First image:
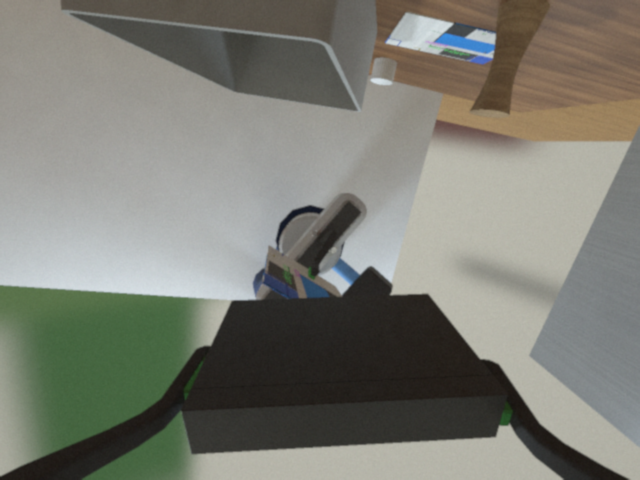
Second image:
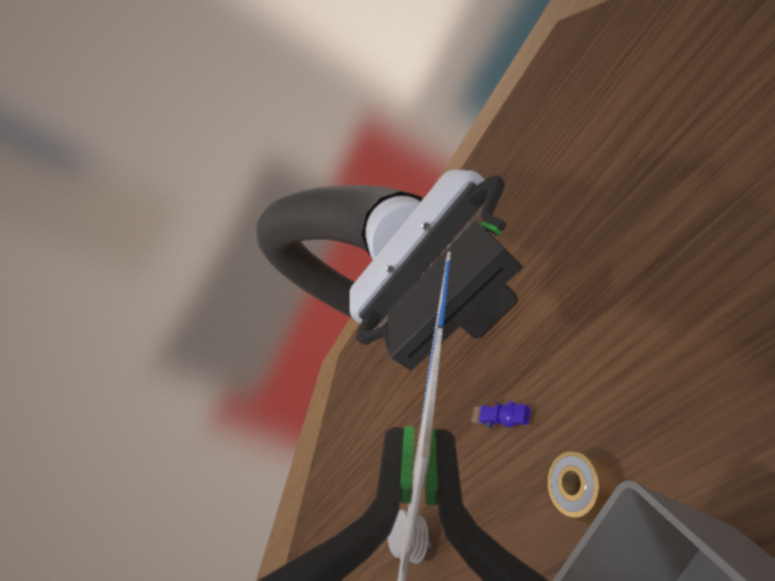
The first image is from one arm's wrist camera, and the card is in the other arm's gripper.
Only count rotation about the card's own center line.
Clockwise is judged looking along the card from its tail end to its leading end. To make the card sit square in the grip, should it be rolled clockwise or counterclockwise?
counterclockwise
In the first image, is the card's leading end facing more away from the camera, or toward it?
toward
